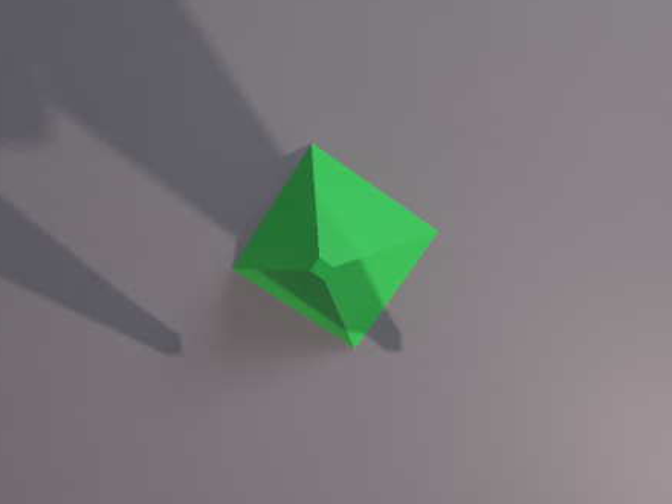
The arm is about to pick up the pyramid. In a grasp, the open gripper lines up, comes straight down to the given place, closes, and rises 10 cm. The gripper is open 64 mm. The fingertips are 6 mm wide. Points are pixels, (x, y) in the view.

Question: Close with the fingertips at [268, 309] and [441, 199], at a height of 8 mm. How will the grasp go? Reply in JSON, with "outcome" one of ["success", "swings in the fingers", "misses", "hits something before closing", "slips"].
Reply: {"outcome": "slips"}
